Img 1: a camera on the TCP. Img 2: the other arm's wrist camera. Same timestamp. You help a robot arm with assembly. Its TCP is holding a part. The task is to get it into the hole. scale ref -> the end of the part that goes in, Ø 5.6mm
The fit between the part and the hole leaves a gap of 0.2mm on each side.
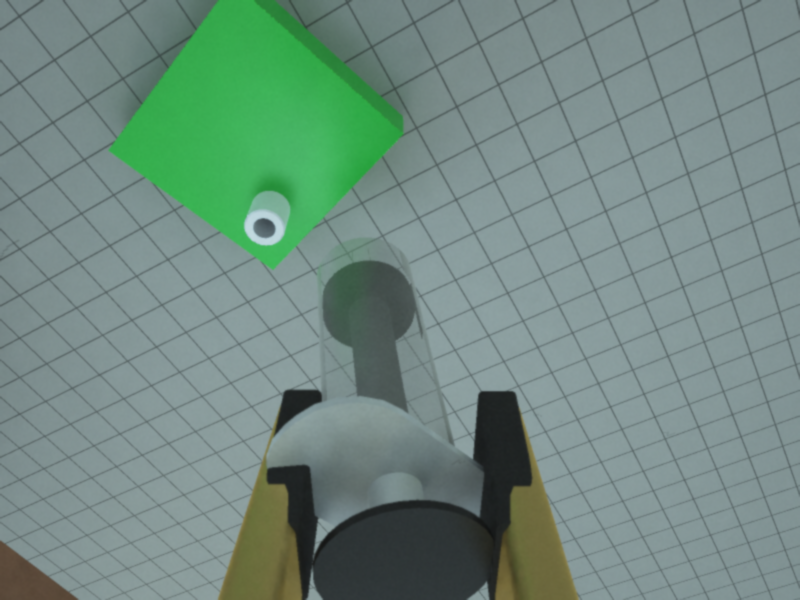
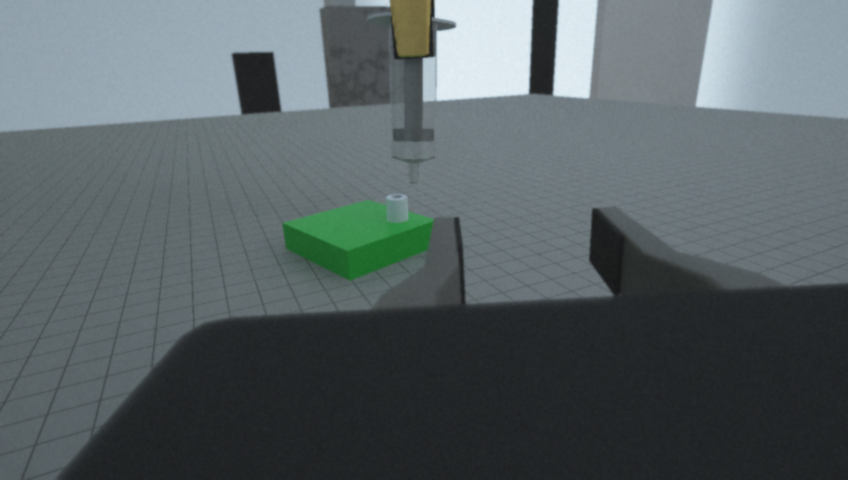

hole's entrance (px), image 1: (264, 228)
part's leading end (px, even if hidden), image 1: (360, 250)
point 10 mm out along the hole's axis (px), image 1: (258, 247)
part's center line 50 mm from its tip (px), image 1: (378, 375)
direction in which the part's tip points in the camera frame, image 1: [-0.12, -0.56, 0.82]
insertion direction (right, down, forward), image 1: [0.00, -0.54, 0.84]
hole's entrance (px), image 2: (396, 196)
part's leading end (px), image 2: (413, 183)
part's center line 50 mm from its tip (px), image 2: (413, 85)
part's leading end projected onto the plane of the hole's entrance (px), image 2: (413, 183)
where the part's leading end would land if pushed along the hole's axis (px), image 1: (360, 249)
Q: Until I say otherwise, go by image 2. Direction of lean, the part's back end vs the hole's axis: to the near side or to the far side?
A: far side
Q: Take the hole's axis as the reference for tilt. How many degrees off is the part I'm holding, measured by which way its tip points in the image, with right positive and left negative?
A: -2.4°
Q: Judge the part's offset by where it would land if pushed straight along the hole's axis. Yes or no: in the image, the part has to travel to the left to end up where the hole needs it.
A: Yes
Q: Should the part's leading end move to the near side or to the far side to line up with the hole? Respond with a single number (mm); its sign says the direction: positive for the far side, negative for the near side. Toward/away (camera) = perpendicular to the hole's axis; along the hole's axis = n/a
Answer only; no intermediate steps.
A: -23.8
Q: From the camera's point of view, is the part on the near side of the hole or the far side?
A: The far side.
